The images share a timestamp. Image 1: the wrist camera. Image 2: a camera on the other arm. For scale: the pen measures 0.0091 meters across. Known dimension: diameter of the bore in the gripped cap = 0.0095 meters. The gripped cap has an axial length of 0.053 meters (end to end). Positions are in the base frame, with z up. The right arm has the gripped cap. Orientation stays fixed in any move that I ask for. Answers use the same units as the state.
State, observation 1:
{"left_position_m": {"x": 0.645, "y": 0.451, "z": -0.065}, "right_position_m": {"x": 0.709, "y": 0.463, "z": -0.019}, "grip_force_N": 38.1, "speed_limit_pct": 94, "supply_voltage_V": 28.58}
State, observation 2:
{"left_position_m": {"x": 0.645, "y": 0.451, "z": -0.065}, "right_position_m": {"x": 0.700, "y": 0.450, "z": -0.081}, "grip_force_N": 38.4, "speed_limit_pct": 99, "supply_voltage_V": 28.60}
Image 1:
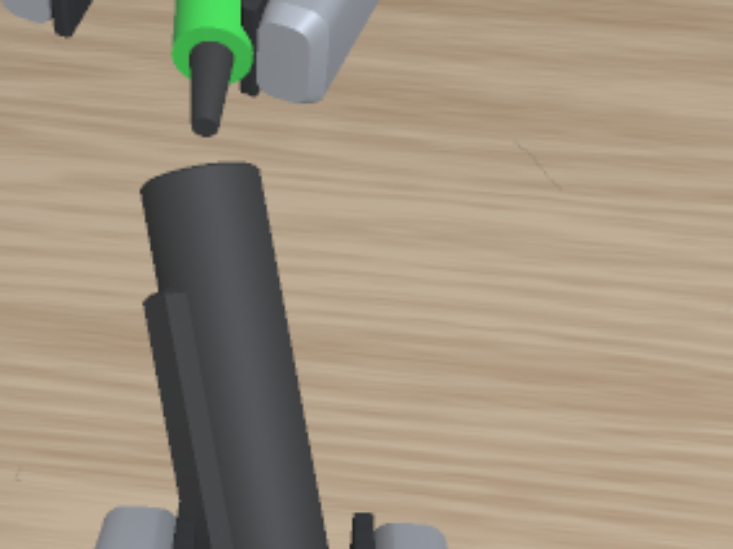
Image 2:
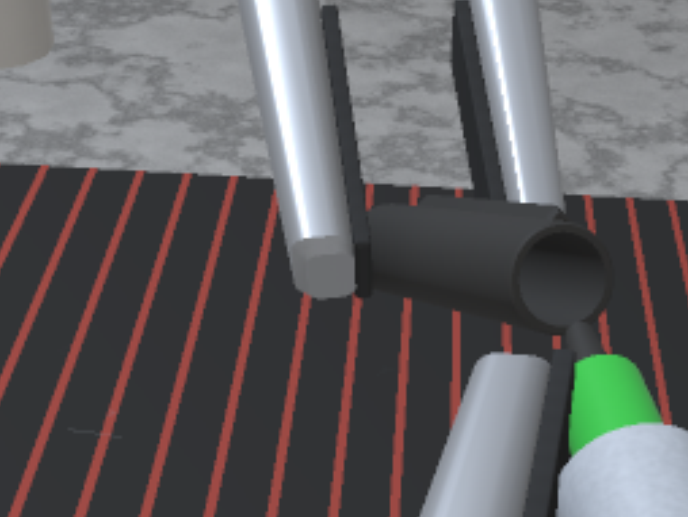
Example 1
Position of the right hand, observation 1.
{"x": 0.709, "y": 0.463, "z": -0.019}
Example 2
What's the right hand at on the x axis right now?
0.700
